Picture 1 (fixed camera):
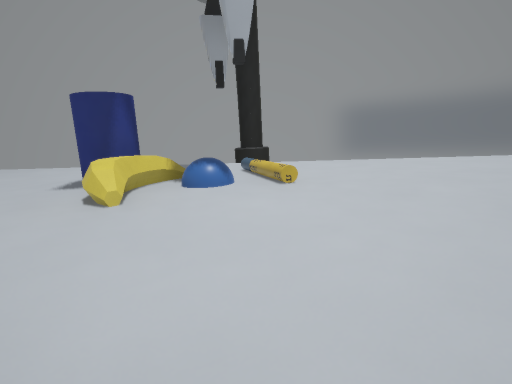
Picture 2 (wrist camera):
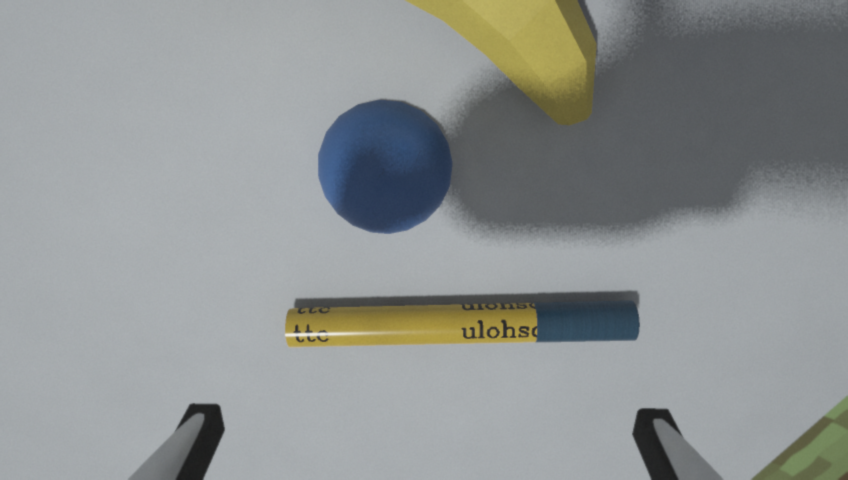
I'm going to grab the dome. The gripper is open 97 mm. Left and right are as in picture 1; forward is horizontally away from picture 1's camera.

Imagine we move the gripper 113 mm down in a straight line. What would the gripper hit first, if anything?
The table
